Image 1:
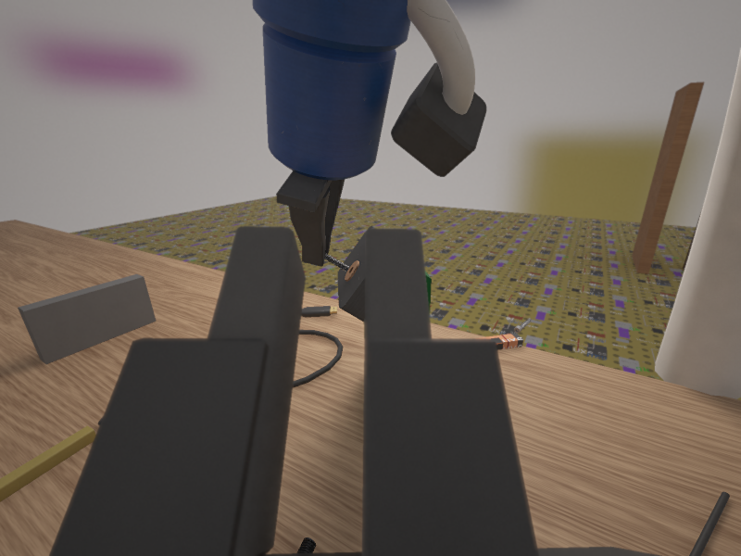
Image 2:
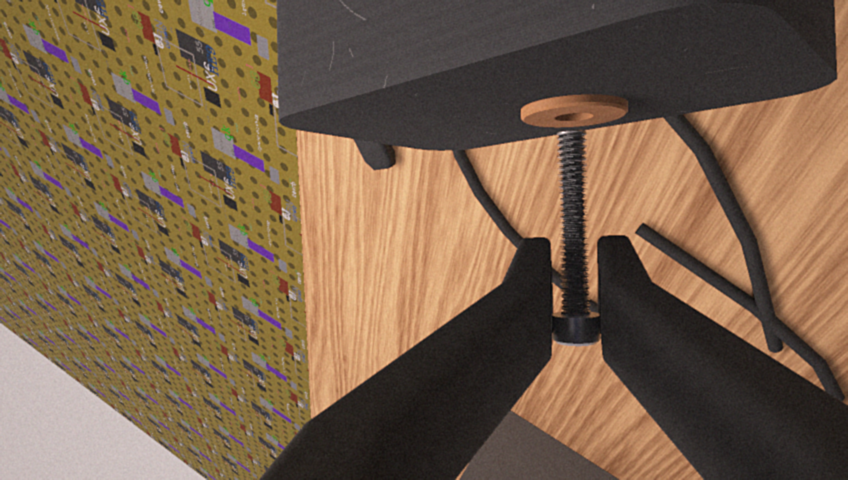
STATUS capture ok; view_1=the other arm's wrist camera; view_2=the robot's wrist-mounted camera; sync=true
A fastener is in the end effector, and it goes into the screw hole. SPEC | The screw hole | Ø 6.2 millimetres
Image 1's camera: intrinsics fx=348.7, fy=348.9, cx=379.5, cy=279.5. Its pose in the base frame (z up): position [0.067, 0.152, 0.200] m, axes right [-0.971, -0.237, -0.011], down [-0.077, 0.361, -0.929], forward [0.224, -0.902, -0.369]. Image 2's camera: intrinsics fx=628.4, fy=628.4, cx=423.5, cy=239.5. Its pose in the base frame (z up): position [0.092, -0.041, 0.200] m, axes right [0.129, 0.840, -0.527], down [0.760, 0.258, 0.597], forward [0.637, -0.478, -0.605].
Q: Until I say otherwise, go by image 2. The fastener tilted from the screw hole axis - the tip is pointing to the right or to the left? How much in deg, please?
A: Right, 0.3 degrees
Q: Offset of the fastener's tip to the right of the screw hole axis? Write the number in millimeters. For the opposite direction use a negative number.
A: 0
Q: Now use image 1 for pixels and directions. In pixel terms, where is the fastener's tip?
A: (347, 269)
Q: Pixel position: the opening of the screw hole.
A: (350, 270)
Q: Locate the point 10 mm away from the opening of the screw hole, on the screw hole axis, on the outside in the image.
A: (339, 263)
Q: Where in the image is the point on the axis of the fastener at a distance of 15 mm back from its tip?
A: (329, 258)
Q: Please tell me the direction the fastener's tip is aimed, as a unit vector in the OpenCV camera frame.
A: [0.83, 0.48, 0.27]
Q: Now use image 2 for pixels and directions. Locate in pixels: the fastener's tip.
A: (571, 132)
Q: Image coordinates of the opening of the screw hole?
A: (573, 117)
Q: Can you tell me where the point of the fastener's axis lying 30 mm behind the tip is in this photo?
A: (575, 312)
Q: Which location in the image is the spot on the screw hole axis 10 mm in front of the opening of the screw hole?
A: (575, 178)
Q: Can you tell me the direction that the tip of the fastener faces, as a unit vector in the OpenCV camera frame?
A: [-0.03, -1.00, -0.04]
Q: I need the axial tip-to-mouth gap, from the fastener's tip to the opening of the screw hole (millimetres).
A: 2 mm
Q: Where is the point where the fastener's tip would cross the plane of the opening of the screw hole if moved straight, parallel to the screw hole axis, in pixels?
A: (571, 118)
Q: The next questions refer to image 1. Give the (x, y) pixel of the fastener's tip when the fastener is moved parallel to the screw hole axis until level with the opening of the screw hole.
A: (350, 270)
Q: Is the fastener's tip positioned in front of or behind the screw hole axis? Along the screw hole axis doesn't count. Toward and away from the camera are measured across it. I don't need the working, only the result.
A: Behind
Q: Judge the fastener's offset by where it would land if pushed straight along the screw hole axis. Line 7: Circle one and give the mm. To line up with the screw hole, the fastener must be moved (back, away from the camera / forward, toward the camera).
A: Forward, toward the camera, 1 mm
